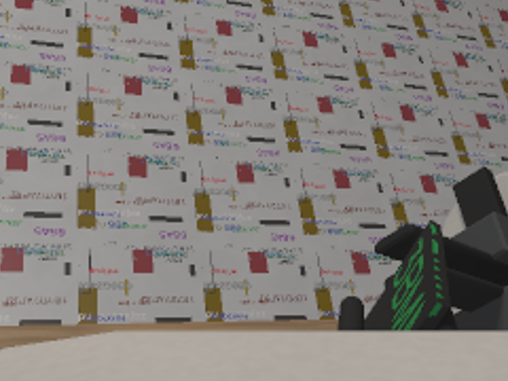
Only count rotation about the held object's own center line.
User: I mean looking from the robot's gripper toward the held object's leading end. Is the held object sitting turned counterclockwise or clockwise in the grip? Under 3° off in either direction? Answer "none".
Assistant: Clockwise
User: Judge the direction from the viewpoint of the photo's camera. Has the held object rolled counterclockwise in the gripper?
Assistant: No
